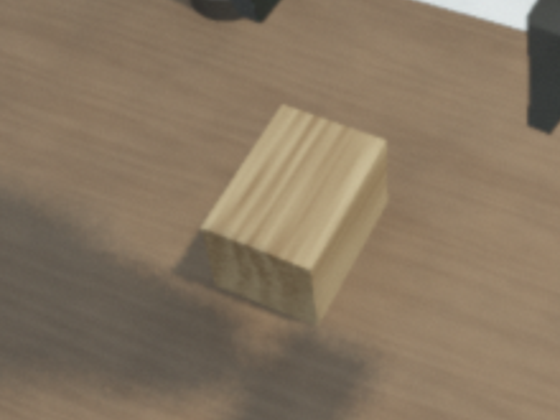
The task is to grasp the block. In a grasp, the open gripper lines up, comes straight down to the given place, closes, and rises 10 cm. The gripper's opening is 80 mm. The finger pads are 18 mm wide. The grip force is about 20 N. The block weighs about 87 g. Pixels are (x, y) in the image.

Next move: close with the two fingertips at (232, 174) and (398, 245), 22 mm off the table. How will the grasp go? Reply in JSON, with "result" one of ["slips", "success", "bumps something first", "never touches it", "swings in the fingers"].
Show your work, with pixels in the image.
Way in: clear.
The fingers overlap it by 22 mm from their tips.
Width at the pads: 48 mm
Once gripped, the pads press on it head-on.
Weight: about 87 g
Center of mass: (299, 213), 5 mm horizontally from the middle of where it's gripped
The pads can hold that.
Answer: {"result": "success"}
